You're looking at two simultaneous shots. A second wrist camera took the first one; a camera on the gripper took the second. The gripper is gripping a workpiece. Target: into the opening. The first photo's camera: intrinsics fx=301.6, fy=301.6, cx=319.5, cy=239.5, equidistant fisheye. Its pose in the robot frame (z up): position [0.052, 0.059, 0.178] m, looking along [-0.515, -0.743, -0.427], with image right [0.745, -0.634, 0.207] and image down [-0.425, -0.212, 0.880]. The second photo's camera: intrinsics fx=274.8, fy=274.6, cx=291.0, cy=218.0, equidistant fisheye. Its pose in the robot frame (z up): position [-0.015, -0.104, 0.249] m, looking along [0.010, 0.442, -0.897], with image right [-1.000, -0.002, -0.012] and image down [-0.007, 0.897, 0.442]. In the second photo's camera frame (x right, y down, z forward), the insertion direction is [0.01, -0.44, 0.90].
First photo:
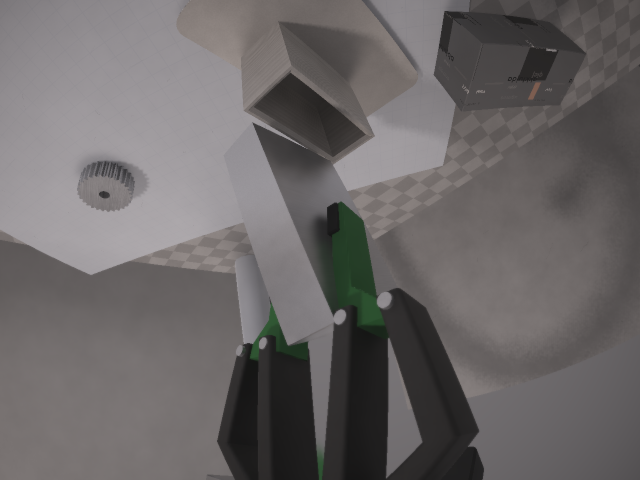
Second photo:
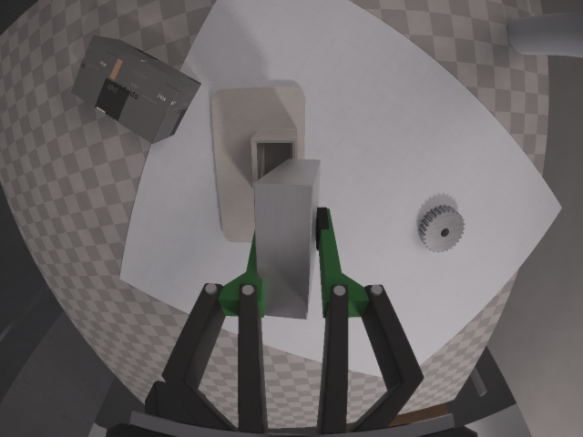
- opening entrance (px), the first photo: (315, 123)
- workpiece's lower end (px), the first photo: (282, 157)
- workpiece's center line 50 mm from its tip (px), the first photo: (319, 240)
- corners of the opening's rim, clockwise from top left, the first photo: (253, 109), (291, 74), (367, 136), (333, 159)
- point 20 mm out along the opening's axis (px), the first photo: (324, 150)
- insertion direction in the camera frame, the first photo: [-0.21, -0.88, 0.43]
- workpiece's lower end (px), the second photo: (303, 201)
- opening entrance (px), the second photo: (274, 185)
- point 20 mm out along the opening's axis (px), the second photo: (272, 195)
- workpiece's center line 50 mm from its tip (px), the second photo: (294, 225)
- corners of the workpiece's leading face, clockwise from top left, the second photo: (288, 158), (320, 159), (317, 241), (287, 239)
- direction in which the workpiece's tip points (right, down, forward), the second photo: [0.13, -0.31, 0.94]
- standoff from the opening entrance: 12.8 mm
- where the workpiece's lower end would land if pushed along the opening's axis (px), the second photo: (303, 194)
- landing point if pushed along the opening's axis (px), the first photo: (279, 139)
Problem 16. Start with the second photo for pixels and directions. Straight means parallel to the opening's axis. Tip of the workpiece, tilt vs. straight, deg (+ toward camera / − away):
-8°
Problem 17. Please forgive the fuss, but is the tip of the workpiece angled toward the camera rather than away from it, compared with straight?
No
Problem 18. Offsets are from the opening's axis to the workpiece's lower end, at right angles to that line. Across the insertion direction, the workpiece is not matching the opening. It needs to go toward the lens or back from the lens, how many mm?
Toward the lens, 5.7 mm.
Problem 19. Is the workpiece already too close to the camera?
No
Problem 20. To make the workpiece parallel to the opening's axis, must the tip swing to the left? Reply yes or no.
yes
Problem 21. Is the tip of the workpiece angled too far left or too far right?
Too far right
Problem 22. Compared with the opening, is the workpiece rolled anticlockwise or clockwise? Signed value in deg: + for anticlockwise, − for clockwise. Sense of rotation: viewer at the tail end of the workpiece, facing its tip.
0
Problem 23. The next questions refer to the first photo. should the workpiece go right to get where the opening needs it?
yes
